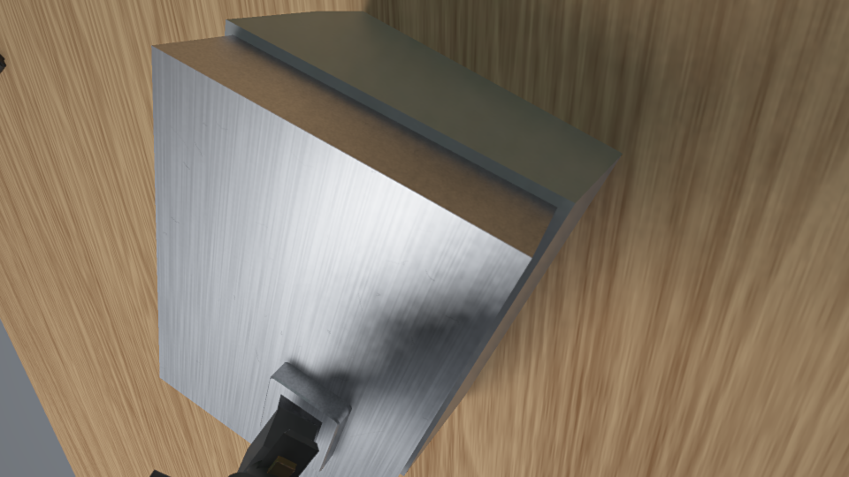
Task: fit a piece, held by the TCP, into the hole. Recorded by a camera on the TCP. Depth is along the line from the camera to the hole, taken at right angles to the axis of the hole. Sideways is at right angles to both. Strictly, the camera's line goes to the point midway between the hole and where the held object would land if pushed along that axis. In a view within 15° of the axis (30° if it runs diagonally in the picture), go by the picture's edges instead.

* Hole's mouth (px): x=295, y=427
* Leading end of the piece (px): x=283, y=435
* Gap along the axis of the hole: 5.1 mm
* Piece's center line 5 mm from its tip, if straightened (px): x=266, y=455
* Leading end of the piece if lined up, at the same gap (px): x=280, y=445
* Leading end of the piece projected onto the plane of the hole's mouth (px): x=298, y=417
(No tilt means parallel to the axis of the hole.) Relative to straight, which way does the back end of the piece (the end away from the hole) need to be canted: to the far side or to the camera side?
Far side
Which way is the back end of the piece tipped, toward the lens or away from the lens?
Toward the lens
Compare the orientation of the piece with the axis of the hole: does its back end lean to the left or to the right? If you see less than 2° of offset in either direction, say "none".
Right
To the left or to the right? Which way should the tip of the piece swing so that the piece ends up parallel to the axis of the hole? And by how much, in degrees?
Right, 17°
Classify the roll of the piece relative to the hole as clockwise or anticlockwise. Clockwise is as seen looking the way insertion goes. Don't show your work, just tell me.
Clockwise
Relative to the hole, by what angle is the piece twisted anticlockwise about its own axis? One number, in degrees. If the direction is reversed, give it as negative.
-14
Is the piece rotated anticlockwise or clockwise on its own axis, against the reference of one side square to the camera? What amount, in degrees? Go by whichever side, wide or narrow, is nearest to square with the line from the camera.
Clockwise, 14°
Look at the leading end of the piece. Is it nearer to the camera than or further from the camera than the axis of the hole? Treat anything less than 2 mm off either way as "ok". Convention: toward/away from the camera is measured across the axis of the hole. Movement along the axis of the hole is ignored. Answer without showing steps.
Nearer
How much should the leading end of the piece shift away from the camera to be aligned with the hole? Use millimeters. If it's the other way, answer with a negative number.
4.0
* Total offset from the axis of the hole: 4.1 mm
